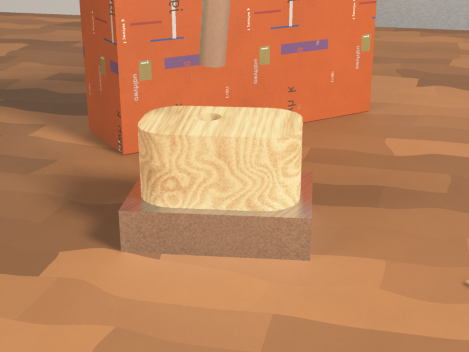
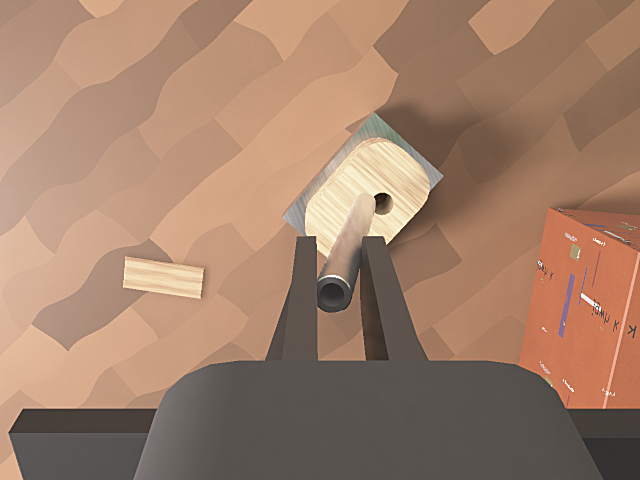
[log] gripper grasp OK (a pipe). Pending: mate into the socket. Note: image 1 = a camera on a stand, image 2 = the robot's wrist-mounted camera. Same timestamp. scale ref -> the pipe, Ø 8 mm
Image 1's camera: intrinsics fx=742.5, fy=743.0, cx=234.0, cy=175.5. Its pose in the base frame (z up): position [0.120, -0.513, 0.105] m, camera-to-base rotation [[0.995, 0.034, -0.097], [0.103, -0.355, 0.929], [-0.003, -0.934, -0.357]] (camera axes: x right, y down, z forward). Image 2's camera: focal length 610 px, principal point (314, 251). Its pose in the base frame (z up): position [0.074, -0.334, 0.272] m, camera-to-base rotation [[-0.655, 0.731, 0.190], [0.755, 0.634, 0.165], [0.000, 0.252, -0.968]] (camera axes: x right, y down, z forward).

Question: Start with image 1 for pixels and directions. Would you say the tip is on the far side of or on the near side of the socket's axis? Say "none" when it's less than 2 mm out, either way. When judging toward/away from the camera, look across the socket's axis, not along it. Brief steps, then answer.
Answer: Tip at (212, 63), socket at (207, 116)
Gap along the axis ≈ 19.4 mm
Pushed straight in, it lands at (212, 124)
Its miss has a component of 8.1 px to the near side
Scale that way ≈ 0.91 px/mm
Offset = 8.1 / 0.91 = 8.9 mm
Answer: Near side

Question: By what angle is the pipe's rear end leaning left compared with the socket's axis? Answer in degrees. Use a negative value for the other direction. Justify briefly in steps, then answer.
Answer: Tip at (212, 63)
10 mm back along its center line: (214, 30)
If it were straight, that would be at (211, 29)
The difference has a component of 2.7 px right
At about 3.4 px/mm, that's 2.7 / 3.4 = 0.8 mm
Its rear end leans asin(0.8 / 10) = 5° that way, so its tip points left
Answer: -5

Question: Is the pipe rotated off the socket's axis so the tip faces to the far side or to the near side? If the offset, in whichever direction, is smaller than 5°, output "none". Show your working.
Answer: If it were straight, the pipe would be seen about 78° from end-on
It's seen about 71° from end-on
Its rear end leans 78 - 71 = 7° to the near side, so its tip points to the far side
Answer: Far side

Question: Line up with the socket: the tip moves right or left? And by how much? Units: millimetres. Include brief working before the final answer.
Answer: Tip at (212, 63), socket at (207, 116)
Gap along the axis ≈ 19.4 mm
Pushed straight in, it lands at (212, 124)
Its miss has a component of 5.2 px right
Scale that way ≈ 3.18 px/mm
Offset = 5.2 / 3.18 = 1.6 mm
Answer: Left, 1.6 mm

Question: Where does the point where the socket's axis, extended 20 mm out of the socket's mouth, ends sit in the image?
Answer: (206, 54)

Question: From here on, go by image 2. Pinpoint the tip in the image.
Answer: (364, 203)

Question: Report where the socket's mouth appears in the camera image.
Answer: (382, 203)

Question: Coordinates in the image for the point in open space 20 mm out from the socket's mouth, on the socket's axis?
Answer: (388, 213)

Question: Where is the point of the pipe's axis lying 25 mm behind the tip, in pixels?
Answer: (359, 217)

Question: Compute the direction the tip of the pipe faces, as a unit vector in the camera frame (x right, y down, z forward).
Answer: [0.14, -0.25, 0.96]

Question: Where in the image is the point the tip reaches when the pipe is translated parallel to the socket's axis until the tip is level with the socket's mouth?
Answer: (360, 195)

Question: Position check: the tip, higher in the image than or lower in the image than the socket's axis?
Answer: Higher

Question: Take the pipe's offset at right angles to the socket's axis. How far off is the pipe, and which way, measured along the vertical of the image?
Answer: 3.5 mm toward the top
